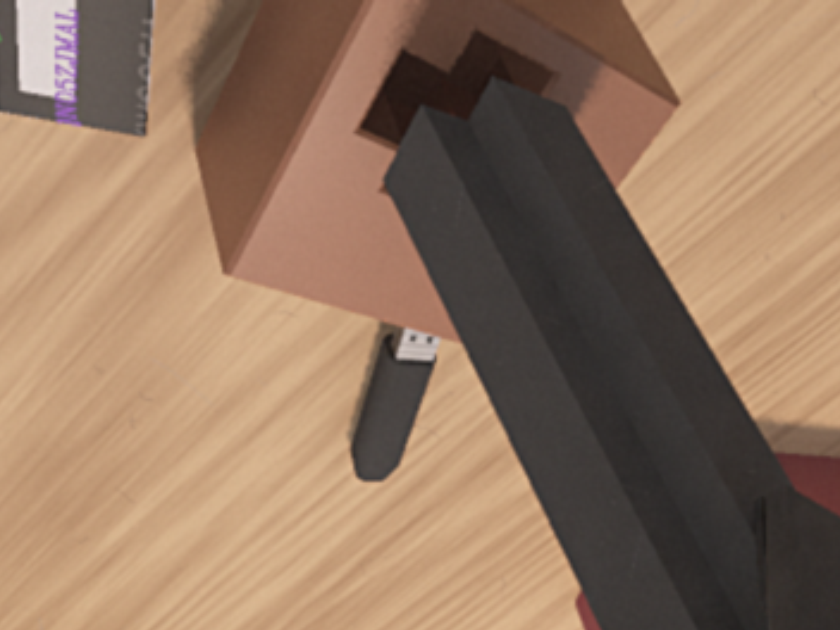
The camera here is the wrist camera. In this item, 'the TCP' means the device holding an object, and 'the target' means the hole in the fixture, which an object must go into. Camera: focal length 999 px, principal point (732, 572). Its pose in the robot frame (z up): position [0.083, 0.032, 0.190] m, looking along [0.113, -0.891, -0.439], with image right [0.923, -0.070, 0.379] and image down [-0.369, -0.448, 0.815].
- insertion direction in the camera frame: [-0.38, -0.81, 0.44]
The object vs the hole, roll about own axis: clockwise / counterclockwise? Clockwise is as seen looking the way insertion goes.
counterclockwise
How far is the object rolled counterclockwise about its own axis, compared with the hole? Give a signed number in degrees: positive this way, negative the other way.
3
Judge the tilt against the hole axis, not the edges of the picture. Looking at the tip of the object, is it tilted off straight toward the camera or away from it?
Toward
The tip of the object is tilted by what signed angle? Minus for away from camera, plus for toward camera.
+6°
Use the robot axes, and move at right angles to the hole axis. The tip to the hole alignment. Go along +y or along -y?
+y
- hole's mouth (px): (468, 133)
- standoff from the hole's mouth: 6.4 mm
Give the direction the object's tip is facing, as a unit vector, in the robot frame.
[-0.08, 0.10, -0.99]
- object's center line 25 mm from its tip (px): (548, 287)
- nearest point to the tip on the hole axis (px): (479, 160)
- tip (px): (483, 166)
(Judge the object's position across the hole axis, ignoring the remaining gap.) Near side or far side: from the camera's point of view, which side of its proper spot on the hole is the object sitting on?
Far side
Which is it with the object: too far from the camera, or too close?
Too far from the camera, 1.1 mm.
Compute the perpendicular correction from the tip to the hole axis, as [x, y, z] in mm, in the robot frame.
[-0.2, 1.1, 0.0]
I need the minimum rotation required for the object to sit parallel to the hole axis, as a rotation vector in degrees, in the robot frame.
[-6, -4, 0]
